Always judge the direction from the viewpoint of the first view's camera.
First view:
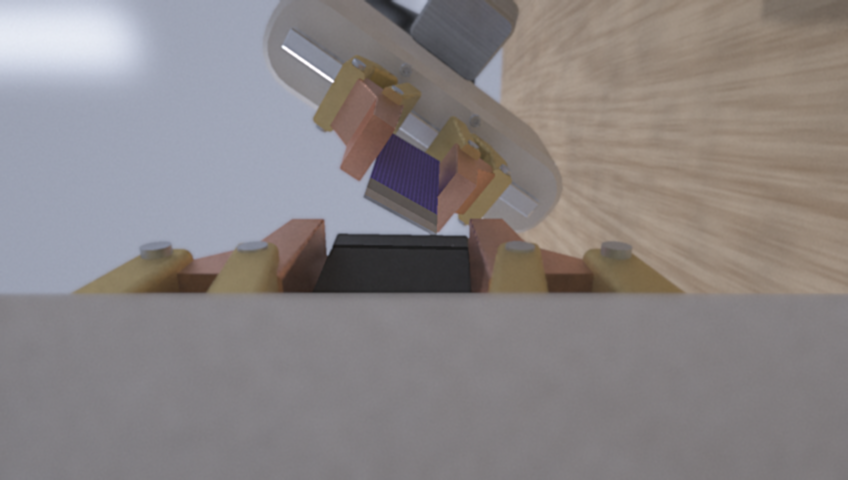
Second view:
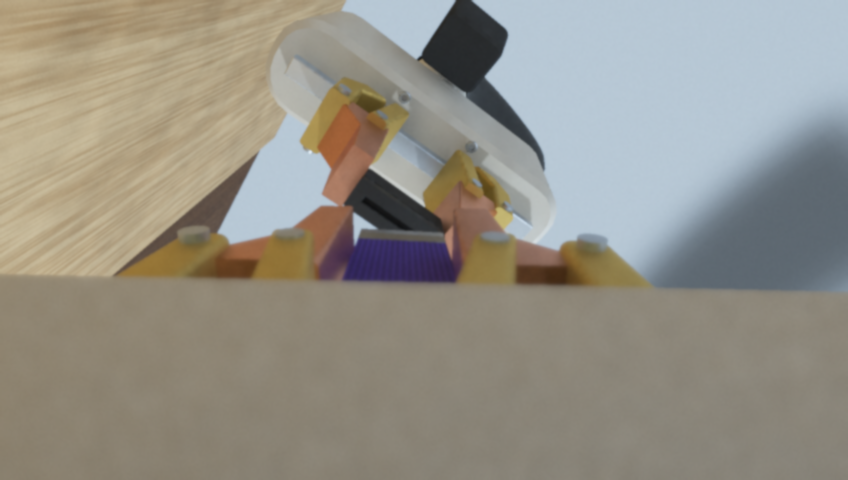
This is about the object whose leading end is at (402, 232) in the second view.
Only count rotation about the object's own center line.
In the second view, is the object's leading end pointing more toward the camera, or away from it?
Away
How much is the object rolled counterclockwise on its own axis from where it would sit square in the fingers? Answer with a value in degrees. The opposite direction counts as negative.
3
